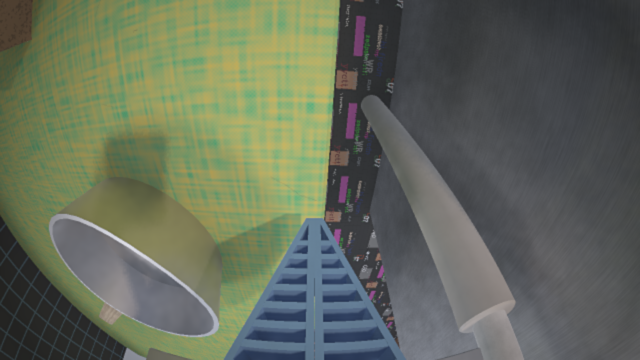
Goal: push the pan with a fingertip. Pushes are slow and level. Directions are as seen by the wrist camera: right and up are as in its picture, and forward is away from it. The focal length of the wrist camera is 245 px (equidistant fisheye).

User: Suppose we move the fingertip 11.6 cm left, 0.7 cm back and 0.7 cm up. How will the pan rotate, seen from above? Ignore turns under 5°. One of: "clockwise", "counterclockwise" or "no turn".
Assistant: counterclockwise

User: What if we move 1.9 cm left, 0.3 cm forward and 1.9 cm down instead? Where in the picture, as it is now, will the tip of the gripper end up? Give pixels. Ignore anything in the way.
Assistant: (280, 257)

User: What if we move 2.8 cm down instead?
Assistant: (313, 274)
